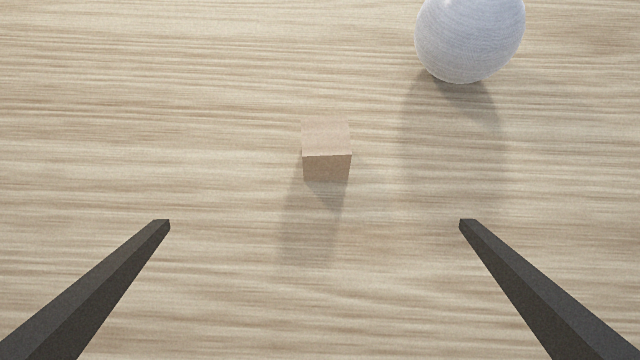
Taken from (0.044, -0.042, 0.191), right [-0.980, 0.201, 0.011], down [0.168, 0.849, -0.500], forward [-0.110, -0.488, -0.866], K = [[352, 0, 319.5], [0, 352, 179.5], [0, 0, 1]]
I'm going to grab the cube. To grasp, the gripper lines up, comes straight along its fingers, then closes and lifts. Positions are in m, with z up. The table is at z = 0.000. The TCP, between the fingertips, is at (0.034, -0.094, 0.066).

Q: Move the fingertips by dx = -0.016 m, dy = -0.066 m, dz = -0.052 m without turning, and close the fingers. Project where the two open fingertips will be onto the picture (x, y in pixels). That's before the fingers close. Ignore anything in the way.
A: (228, 153) and (410, 153)

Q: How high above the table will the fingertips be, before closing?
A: 0.014 m

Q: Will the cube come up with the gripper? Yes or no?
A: Yes

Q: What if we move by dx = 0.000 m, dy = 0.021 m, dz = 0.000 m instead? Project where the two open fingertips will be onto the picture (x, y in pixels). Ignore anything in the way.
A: (169, 279) and (483, 278)

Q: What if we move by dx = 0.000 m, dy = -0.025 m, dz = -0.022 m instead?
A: (187, 193) and (421, 193)
